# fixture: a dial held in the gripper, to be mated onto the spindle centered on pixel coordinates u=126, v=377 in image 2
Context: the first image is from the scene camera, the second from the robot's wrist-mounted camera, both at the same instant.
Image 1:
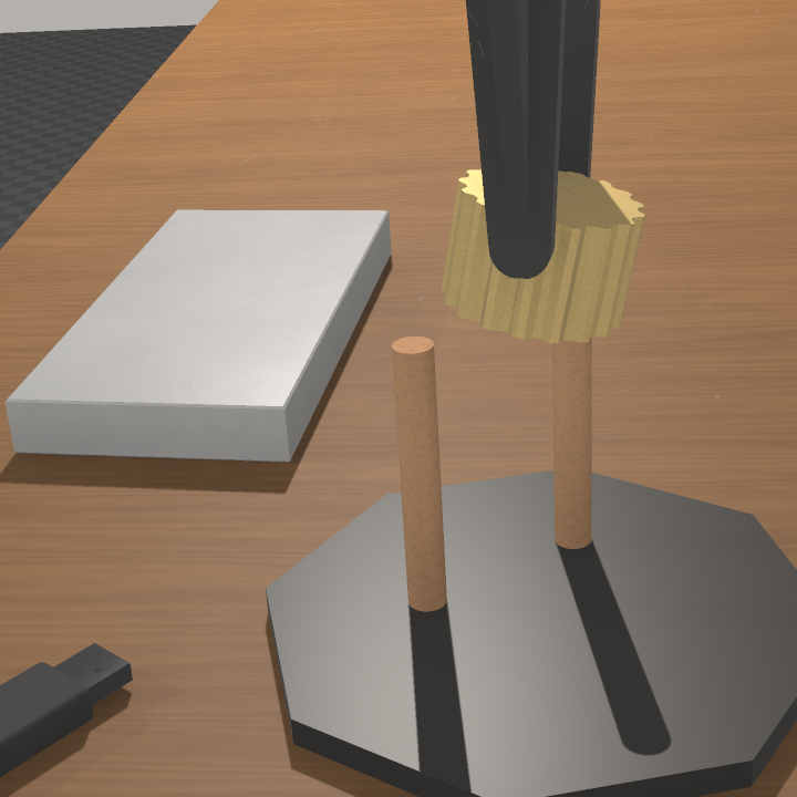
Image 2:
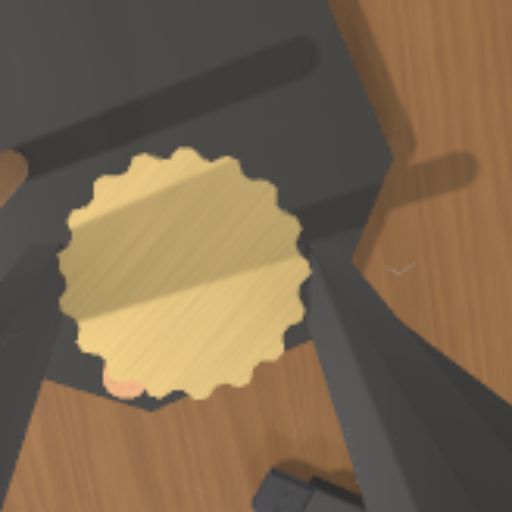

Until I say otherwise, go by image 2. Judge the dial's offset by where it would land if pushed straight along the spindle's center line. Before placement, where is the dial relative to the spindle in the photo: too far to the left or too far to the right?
It's too far to the right.
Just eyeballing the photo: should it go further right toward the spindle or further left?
It should go further left.
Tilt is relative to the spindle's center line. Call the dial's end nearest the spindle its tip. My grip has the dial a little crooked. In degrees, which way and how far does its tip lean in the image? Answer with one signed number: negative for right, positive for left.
-4°
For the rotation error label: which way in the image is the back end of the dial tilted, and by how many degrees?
Left, 4°
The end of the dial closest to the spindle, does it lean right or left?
It leans right.
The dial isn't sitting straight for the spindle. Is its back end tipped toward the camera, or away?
Toward
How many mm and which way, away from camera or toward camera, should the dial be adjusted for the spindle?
27.2 mm away from the camera.
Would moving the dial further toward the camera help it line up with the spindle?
No
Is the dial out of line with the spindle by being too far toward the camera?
Yes
